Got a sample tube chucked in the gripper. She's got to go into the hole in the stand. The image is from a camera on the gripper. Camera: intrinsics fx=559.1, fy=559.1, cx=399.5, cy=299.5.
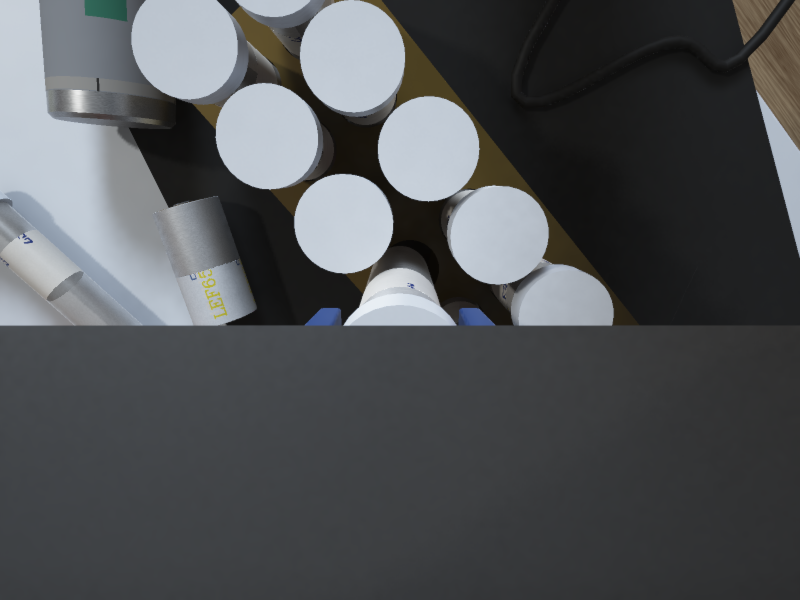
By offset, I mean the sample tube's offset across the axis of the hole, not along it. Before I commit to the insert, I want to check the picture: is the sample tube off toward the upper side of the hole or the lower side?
It's off toward the lower side in the picture.
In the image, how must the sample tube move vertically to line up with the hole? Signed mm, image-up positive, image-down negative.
+1.8 mm
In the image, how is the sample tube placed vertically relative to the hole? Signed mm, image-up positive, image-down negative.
-1.8 mm
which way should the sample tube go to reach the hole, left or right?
right
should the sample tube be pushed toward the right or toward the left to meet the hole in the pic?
toward the right
